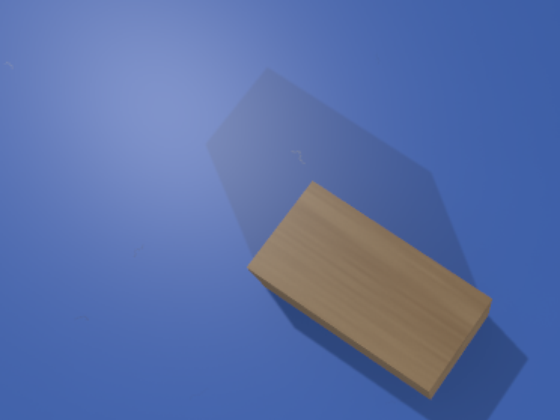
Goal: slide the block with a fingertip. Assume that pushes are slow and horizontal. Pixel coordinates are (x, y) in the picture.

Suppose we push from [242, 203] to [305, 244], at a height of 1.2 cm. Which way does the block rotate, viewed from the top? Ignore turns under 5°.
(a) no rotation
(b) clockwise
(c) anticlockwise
a
